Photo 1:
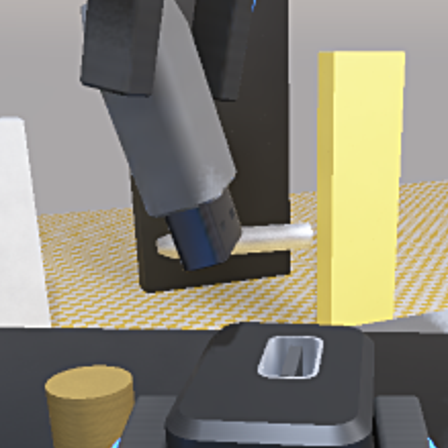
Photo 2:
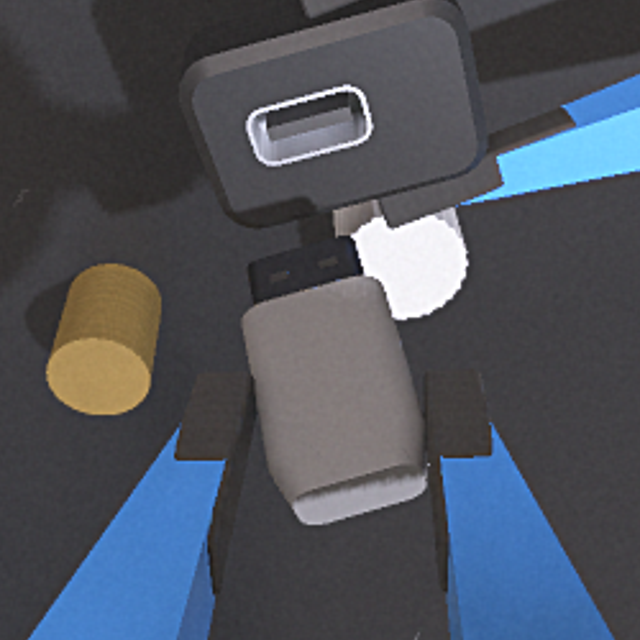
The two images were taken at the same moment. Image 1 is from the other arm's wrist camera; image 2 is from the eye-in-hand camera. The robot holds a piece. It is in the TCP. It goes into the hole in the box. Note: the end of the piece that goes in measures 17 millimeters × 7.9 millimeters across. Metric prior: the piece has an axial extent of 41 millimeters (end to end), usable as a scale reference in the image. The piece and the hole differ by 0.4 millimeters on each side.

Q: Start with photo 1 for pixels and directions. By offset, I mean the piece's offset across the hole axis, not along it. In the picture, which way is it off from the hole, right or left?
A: left
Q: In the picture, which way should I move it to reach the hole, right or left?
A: right
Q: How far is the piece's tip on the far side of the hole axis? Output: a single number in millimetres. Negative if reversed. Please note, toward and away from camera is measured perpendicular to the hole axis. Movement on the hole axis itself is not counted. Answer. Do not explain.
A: 8
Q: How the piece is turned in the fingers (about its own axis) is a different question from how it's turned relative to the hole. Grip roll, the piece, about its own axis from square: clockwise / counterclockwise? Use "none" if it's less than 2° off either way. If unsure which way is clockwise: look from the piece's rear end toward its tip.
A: Counterclockwise
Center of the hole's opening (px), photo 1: (291, 355)
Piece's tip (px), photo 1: (215, 251)
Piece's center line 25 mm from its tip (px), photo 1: (162, 104)
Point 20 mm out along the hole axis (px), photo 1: (291, 241)
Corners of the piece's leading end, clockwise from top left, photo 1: (204, 241), (245, 231), (226, 263), (181, 274)
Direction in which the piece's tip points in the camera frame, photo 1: [0.28, 0.86, 0.43]
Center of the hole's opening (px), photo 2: (309, 126)
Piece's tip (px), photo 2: (303, 263)
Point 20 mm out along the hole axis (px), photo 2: (315, 187)
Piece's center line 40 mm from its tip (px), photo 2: (358, 488)
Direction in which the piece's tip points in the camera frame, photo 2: [-0.22, -0.78, 0.58]
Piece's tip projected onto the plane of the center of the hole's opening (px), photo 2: (299, 209)
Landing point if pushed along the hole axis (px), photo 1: (219, 341)
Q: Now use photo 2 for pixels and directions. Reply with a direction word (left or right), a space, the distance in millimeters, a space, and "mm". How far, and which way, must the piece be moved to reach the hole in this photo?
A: right 3 mm
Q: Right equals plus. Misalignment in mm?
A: -3 mm
